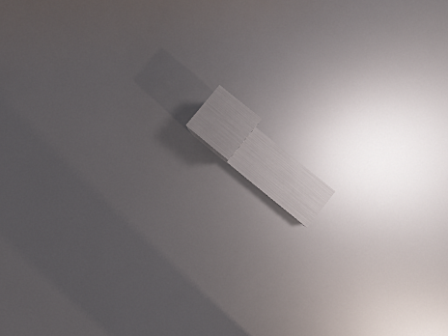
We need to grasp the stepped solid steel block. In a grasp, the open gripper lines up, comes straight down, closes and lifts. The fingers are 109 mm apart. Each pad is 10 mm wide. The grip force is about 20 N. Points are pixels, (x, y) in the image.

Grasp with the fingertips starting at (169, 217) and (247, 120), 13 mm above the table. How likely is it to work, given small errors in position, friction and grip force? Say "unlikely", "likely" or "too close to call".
too close to call
